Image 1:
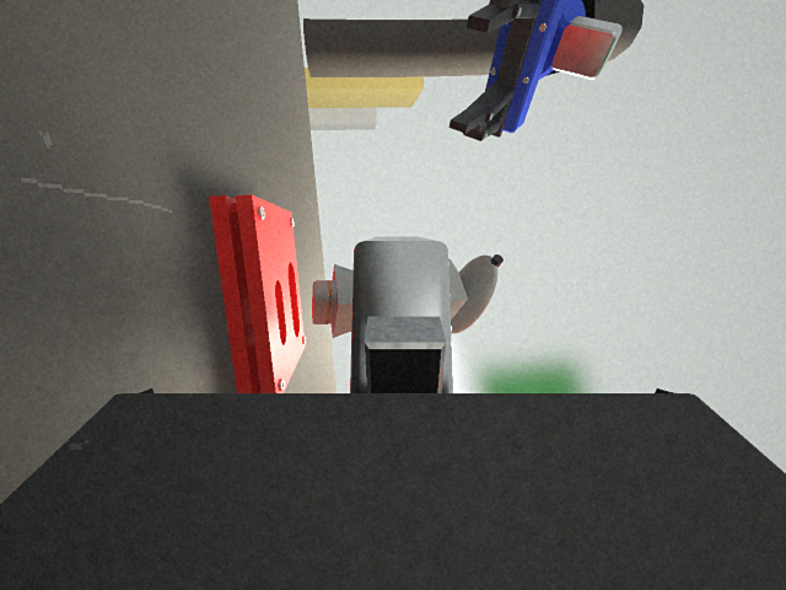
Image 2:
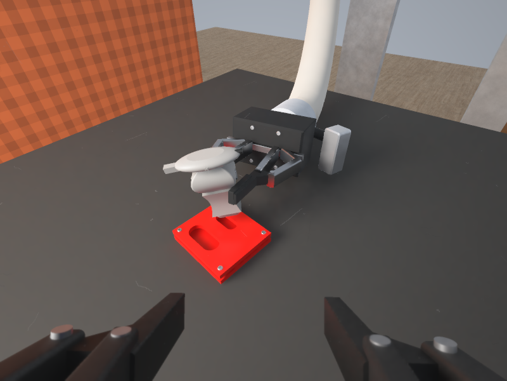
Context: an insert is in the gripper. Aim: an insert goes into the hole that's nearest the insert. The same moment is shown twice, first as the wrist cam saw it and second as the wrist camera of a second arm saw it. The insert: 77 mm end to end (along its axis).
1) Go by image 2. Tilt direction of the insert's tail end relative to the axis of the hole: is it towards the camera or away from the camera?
towards
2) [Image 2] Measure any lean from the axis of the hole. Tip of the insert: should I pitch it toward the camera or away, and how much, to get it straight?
Toward, 3°
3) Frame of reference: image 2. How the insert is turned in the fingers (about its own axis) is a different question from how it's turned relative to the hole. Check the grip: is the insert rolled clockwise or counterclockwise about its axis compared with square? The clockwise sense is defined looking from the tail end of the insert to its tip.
counterclockwise
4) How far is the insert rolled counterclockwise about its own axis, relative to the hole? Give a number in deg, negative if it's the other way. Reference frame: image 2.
+48
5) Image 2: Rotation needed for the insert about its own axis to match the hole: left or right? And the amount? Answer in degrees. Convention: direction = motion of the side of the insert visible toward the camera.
48 degrees left
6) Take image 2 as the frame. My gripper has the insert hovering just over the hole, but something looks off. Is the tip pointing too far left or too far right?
Too far right.
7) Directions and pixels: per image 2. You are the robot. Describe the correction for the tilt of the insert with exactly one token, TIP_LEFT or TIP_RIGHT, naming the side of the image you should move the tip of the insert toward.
TIP_LEFT
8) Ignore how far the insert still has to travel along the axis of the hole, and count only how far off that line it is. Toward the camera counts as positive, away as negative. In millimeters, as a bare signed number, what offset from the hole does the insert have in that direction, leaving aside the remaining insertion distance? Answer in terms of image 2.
1
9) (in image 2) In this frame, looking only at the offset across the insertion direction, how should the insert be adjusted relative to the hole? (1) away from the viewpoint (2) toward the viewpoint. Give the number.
1
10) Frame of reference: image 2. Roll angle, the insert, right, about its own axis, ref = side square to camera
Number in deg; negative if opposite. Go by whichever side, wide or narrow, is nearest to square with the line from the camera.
-16
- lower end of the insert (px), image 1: (313,303)
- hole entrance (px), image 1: (281,313)
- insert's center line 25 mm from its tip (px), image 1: (371,301)
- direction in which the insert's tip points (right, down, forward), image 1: [-0.96, 0.03, -0.29]
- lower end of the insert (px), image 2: (228,212)
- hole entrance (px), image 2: (226,221)
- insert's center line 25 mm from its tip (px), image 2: (222,196)
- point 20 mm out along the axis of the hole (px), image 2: (224,207)
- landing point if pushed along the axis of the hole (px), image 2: (229,221)
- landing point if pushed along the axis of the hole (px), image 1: (279,306)
